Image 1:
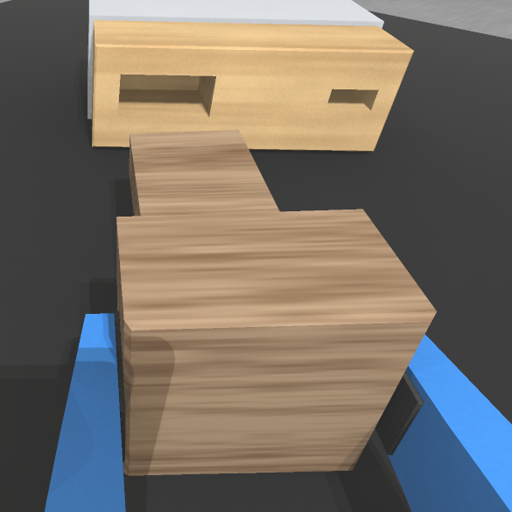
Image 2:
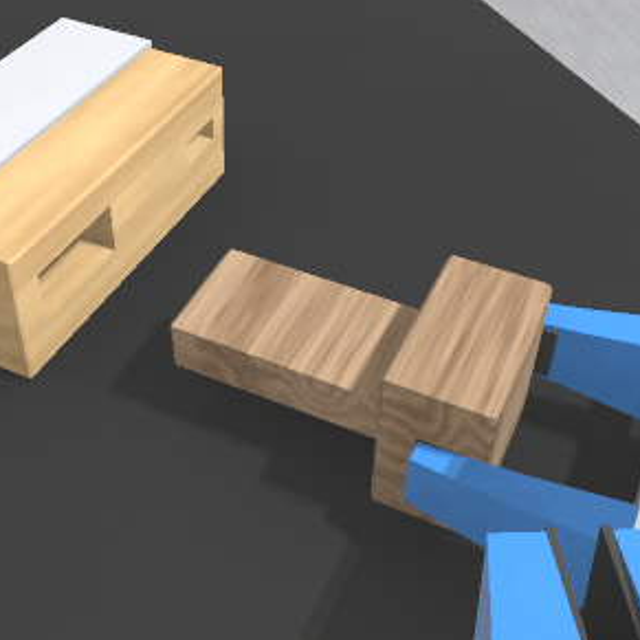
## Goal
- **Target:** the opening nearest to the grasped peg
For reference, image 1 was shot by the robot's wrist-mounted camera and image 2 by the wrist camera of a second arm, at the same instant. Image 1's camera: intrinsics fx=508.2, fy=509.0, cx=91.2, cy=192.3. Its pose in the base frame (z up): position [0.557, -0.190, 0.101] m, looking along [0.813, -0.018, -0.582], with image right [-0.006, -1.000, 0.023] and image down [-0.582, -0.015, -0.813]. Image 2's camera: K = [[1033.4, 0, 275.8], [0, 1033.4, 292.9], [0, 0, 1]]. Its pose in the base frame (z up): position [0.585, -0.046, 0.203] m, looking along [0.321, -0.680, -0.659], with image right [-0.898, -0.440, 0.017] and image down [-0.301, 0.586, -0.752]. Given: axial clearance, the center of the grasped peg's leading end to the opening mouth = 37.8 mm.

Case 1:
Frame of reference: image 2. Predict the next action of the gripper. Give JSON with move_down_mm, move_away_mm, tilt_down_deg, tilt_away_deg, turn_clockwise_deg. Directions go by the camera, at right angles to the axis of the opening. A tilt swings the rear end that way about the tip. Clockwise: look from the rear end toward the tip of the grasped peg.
{"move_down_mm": 0.1, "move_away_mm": 0.1, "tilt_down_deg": 0, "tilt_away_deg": 0, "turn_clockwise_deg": 3}
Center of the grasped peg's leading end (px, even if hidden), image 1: (181, 150)
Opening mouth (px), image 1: (166, 96)
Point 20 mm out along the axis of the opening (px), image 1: (173, 122)
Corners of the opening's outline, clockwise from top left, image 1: (120, 74), (216, 76), (209, 117), (117, 116)
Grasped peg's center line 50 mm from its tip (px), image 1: (216, 268)
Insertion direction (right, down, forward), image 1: [-0.01, -0.58, 0.81]
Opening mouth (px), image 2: (78, 262)
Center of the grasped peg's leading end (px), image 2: (200, 304)
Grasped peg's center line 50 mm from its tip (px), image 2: (378, 366)
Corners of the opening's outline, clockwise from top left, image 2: (37, 274), (110, 205), (115, 250), (46, 321)
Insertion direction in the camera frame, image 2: [-0.90, -0.30, 0.32]
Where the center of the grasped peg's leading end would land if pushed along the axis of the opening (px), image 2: (78, 261)
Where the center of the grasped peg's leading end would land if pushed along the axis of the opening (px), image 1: (166, 96)
